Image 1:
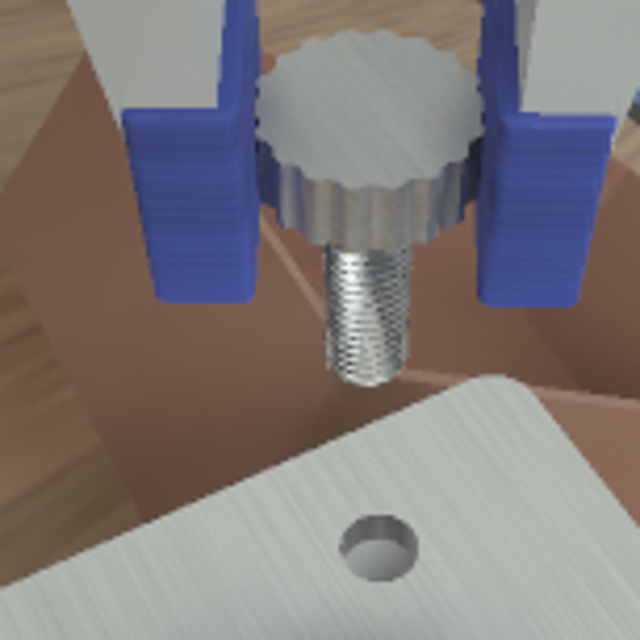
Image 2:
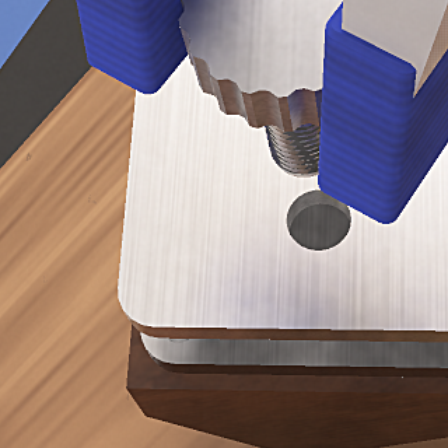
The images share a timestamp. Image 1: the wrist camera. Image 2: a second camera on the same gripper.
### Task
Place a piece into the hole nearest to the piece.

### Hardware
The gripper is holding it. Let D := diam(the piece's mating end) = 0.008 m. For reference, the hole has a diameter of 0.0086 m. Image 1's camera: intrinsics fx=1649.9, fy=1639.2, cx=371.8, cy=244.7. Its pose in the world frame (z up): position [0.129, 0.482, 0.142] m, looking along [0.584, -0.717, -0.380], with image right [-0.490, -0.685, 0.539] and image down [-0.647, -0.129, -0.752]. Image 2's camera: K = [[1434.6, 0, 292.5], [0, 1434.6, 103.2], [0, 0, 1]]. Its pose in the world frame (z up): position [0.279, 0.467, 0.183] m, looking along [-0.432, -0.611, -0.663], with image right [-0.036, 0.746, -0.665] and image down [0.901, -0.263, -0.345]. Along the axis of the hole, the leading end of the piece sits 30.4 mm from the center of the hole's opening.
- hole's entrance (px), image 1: (379, 547)
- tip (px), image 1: (365, 354)
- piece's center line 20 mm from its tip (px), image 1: (367, 210)
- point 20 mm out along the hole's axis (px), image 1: (382, 439)
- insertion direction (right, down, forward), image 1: [-0.01, 0.67, 0.74]
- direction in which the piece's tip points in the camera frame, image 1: [-0.01, 0.67, 0.74]
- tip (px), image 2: (305, 146)
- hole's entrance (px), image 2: (318, 219)
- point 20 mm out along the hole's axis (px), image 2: (309, 159)
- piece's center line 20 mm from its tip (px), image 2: (291, 64)
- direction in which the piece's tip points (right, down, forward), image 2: [0.07, 0.43, 0.90]
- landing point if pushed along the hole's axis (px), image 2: (320, 240)
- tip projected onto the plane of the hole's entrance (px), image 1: (363, 528)

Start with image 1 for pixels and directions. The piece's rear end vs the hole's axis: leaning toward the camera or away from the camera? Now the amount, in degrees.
0.0 degrees

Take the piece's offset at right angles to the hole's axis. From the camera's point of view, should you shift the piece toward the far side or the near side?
The near side
